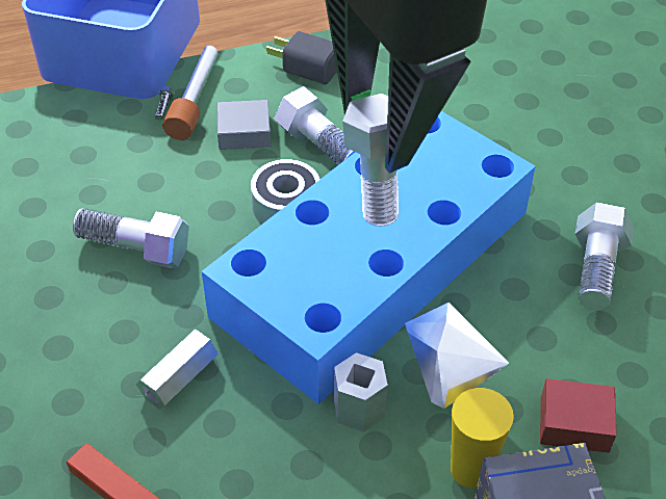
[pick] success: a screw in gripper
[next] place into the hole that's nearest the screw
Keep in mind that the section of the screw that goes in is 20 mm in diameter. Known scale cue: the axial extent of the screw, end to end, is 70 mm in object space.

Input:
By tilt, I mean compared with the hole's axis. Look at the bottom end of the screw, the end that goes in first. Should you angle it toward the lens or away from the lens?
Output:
away
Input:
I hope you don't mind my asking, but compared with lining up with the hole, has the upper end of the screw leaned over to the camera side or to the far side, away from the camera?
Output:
Far side
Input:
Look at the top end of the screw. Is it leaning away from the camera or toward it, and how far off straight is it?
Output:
Away from the camera, 8 degrees
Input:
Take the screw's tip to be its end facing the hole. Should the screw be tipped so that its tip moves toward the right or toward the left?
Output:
Its tip should move toward the left.
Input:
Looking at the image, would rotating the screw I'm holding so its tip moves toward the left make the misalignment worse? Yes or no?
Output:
No
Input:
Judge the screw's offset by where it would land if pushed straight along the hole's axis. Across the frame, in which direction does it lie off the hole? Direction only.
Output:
left
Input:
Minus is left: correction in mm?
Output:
4.6 mm
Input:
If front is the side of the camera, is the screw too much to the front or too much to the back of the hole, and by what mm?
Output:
Too much to the front, 7.0 mm.
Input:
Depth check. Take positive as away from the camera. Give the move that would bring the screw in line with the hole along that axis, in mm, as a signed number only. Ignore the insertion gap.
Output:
+7.0
